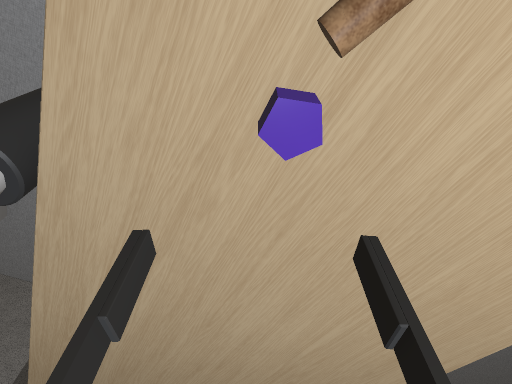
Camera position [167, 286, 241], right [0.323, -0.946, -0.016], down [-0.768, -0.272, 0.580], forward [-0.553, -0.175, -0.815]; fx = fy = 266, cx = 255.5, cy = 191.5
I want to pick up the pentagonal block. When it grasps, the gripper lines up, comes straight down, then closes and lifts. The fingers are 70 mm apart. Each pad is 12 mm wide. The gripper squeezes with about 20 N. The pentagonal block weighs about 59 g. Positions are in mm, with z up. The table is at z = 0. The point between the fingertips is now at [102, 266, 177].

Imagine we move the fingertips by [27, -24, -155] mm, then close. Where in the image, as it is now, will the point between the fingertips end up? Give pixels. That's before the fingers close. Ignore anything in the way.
[298, 81]

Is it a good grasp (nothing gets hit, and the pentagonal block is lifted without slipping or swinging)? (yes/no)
no

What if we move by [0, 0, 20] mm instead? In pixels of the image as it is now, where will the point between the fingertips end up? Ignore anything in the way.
[253, 295]

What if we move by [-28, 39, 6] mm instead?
[126, 281]
